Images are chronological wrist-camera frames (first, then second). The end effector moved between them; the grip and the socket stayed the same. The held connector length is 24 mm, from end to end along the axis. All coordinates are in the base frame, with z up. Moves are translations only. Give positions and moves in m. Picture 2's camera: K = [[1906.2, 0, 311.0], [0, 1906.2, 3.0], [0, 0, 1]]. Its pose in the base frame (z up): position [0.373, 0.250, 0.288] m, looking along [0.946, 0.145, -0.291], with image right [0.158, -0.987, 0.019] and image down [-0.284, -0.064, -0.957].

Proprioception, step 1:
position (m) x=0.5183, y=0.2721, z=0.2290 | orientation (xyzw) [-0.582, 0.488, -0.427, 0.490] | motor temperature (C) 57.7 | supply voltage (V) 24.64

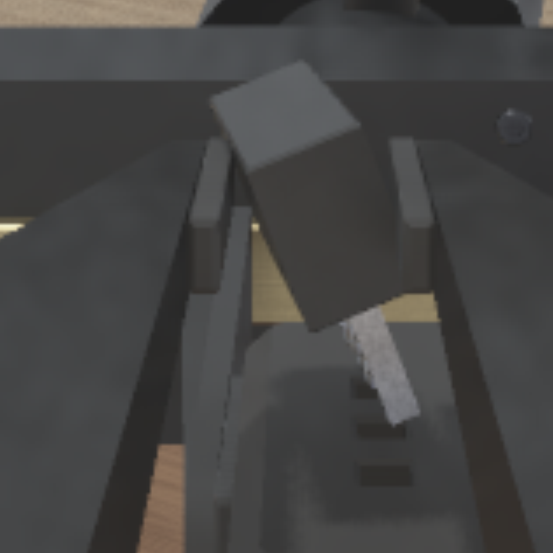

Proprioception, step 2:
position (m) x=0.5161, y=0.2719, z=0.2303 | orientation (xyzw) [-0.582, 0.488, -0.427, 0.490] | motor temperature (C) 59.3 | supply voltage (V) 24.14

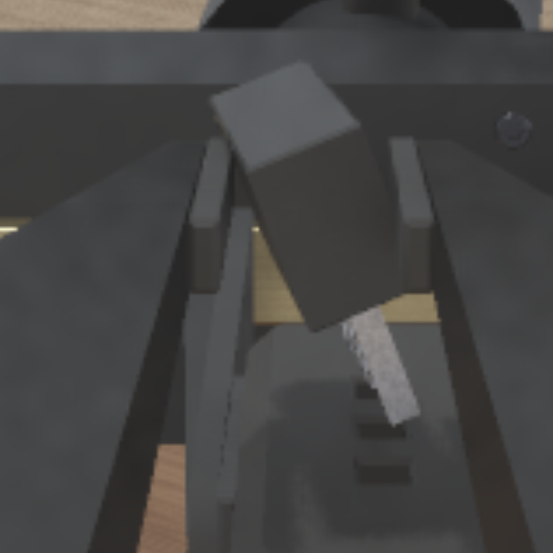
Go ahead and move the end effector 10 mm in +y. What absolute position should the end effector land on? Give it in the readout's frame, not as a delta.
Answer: x=0.5161, y=0.2819, z=0.2303
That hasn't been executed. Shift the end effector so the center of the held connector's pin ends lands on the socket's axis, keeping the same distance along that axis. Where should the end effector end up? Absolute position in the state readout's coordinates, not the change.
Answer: x=0.5157, y=0.2719, z=0.2303
